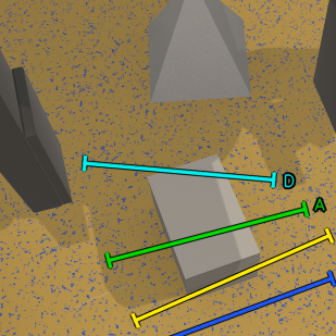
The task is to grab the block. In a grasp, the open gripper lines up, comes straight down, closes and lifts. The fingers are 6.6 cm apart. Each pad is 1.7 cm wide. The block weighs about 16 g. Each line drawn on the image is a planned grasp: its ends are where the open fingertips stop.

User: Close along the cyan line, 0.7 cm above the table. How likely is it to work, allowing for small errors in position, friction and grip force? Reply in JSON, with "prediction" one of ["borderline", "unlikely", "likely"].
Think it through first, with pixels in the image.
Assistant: Open fingertips: [84, 163] and [273, 179]
Way in: clear.
The fingers overlap it by 1.3 cm from their tips.
They meet a corner or a slope.
That's too steep for friction to hold.
Answer: {"prediction": "unlikely"}
